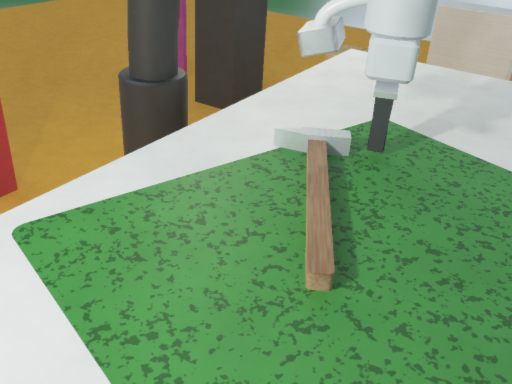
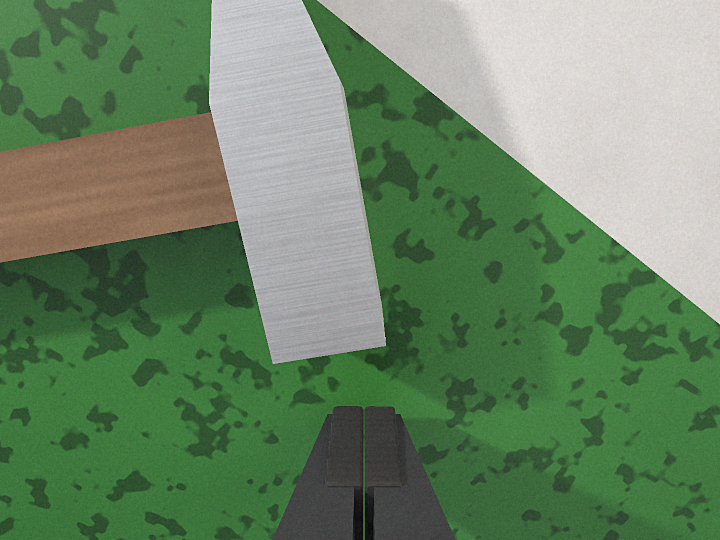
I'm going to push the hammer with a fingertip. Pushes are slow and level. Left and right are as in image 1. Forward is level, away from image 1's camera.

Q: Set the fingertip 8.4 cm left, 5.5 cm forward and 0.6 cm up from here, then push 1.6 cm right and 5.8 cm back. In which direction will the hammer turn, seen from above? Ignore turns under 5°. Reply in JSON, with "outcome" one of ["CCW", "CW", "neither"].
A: {"outcome": "neither"}
